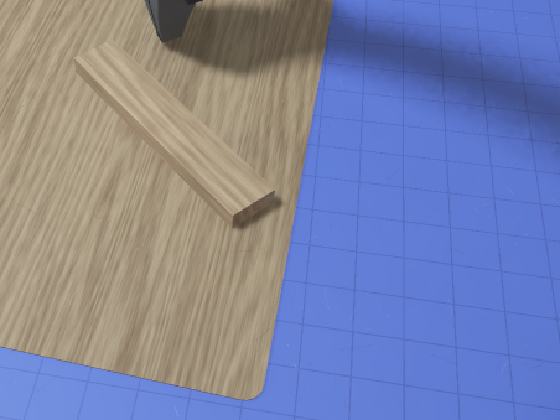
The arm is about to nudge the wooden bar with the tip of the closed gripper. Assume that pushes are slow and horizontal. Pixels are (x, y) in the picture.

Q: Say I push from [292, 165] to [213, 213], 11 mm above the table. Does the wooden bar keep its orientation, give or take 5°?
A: No
